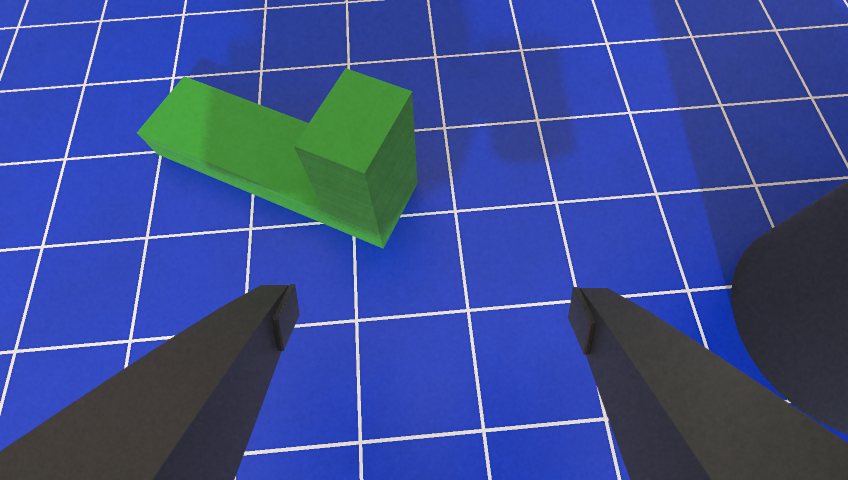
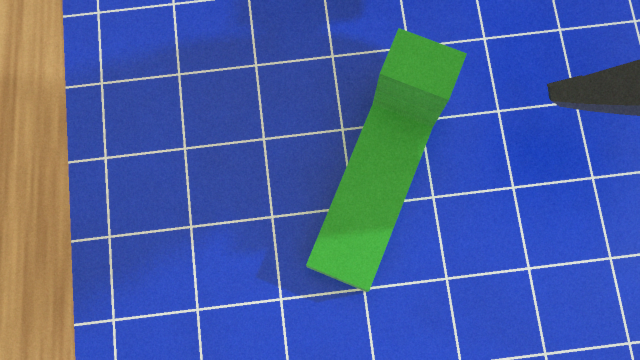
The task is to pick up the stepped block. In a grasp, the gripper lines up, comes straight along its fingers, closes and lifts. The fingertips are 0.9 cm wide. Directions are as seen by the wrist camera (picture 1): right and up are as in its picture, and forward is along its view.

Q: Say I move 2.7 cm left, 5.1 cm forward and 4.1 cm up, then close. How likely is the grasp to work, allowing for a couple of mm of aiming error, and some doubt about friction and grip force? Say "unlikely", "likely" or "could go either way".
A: likely

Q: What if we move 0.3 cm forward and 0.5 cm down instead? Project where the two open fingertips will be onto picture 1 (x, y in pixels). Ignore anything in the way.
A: [301, 318] and [566, 321]

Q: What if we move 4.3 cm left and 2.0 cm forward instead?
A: [167, 290] and [397, 292]

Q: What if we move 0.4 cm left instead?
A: [283, 299] and [554, 302]
